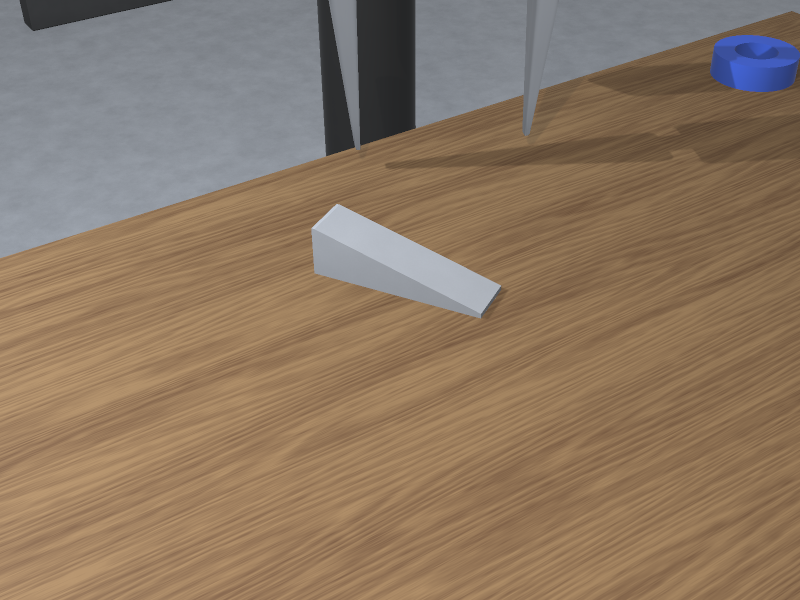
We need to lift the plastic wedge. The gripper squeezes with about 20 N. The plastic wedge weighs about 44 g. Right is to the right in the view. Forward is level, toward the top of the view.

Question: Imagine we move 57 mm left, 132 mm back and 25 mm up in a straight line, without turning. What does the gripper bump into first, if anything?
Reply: Nothing
